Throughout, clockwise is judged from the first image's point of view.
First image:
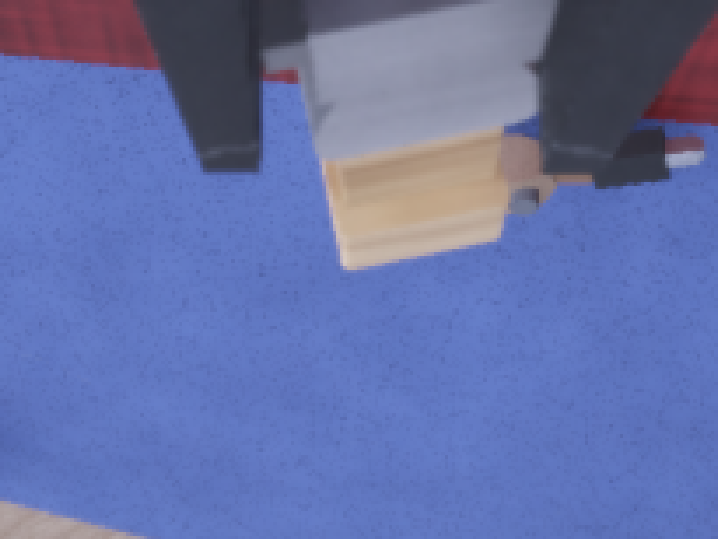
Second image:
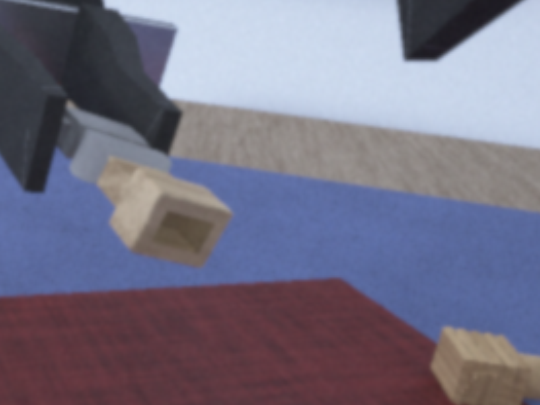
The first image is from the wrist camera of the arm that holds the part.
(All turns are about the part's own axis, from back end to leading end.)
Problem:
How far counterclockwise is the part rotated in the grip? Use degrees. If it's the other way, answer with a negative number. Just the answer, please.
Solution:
11
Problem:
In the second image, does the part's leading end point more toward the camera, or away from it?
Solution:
toward
